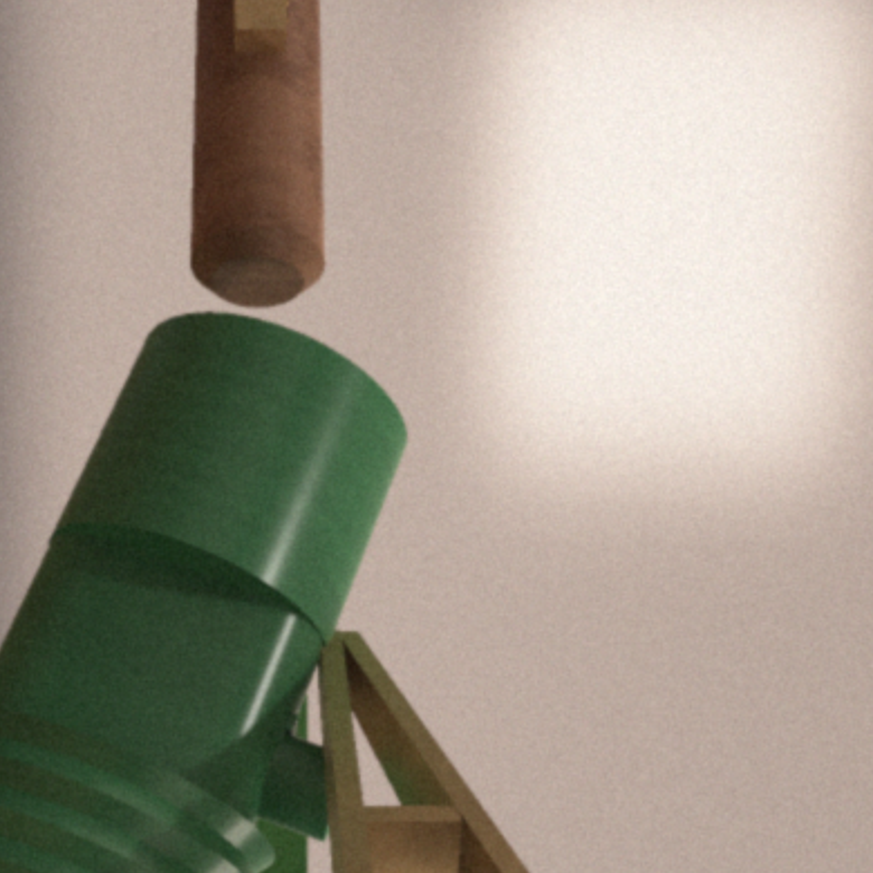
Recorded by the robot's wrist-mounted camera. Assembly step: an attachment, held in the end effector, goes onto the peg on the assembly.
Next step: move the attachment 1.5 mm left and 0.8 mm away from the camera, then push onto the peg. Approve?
No. Swing the attachment's rear end 21° right, pivoting on its leading end. Then make that move, and guide it straight on.
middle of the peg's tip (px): (257, 282)
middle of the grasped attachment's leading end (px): (274, 395)
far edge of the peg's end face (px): (257, 308)
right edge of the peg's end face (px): (304, 282)
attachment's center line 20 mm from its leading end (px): (185, 601)
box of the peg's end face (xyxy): [211, 255, 304, 308]
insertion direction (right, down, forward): [0.01, -0.88, 0.47]
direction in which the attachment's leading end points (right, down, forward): [0.36, -0.83, 0.42]
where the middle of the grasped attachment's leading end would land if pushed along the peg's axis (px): (274, 277)
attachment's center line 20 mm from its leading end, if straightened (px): (275, 615)
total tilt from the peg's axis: 21°
